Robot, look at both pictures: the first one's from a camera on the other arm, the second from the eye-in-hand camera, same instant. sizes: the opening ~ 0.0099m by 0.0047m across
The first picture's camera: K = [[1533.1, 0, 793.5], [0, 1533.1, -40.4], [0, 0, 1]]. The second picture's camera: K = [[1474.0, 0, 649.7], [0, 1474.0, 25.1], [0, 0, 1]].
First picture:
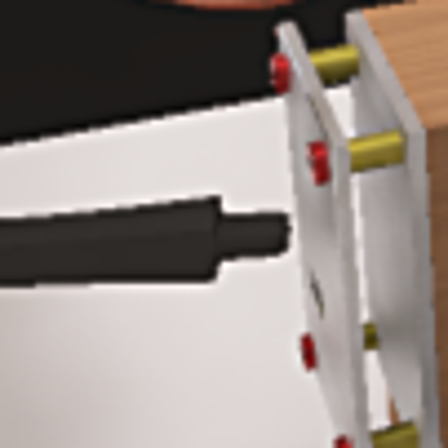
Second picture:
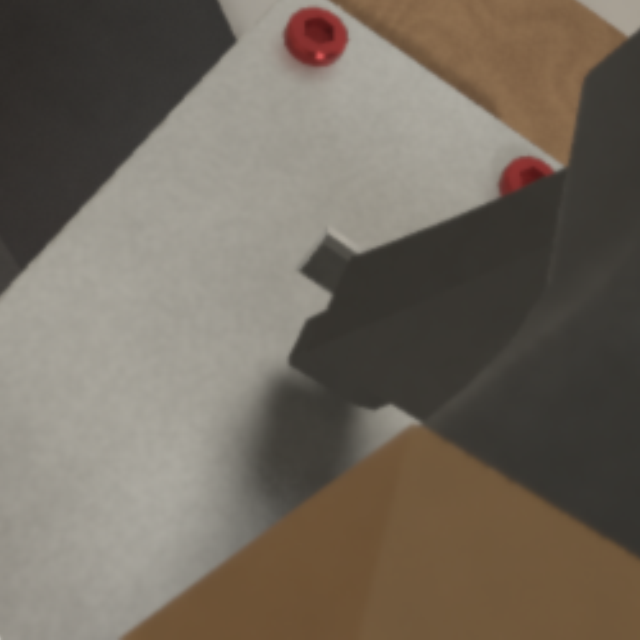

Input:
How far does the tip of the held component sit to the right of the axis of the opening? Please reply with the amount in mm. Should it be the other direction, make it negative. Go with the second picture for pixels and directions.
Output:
-2.3
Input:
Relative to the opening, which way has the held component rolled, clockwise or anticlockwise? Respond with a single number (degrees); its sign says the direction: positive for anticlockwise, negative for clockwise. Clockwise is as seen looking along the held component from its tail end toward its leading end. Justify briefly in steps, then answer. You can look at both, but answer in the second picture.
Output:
Across its leading end, its midline runs from [295, 349] to [362, 390]
Matched to the opening, that would run from [299, 343] to [359, 396]
So it's rolled about 10° anticlockwise
Final answer: 10
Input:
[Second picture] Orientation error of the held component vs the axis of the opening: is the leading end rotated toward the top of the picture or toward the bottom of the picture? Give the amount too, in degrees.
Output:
Up, 7 degrees
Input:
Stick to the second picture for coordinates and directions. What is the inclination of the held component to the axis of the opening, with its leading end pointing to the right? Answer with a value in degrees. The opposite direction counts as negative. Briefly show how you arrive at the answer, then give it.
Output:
Leading end at [329, 370]
20 mm back along its center line: [457, 313]
If it were straight, that would be at [407, 269]
The difference has a component of 56.8 px to the right
At about 13.01 px/mm, that's 56.8 / 13.01 = 4.4 mm
Its tail end leans asin(4.4 / 20) = 13° that way, so its leading end points to the left
Final answer: -13
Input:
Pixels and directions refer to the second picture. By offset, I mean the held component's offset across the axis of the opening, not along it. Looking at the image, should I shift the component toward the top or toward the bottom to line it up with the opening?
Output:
Shift it toward the top of the image.
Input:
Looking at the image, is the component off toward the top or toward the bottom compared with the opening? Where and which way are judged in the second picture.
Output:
It's off toward the bottom of the image.
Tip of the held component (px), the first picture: [289, 232]
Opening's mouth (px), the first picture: [315, 289]
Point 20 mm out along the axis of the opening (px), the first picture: [180, 322]
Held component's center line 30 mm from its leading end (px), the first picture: [78, 247]
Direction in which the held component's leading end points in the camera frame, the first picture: [0.97, -0.03, 0.24]
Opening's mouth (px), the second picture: [360, 280]
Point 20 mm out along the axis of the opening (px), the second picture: [436, 176]
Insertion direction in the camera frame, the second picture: [-0.44, 0.54, 0.71]
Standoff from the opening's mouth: 2.7 mm
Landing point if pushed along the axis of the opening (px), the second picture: [320, 382]
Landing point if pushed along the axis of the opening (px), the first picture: [308, 228]
